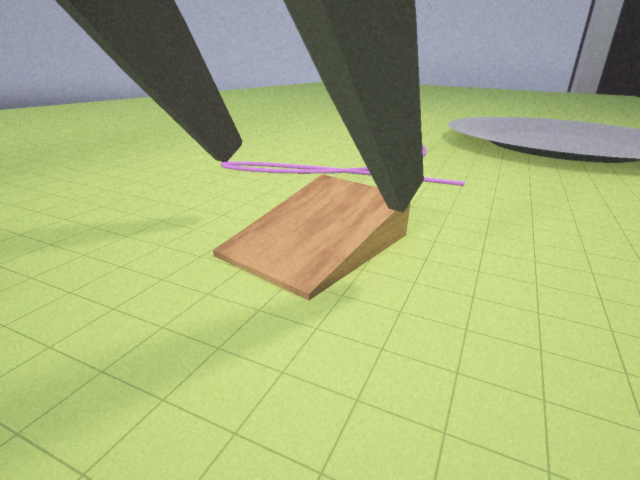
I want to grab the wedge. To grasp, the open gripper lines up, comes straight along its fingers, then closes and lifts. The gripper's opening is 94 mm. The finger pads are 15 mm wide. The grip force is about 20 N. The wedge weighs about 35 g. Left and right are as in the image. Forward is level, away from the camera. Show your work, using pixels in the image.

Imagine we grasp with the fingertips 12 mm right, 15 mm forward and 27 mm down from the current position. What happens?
Open fingertips: (263, 196) and (414, 245)
Their height above the table: 11 mm
Way in: clear.
The fingers overlap it by 7 mm from their tips.
Width at the pads: 56 mm
Once gripped, the pads press on it head-on.
Weight: about 35 g
Center of mass: (330, 224)
The pads can hold that.
Answer: It's held firmly, and lifts cleanly.
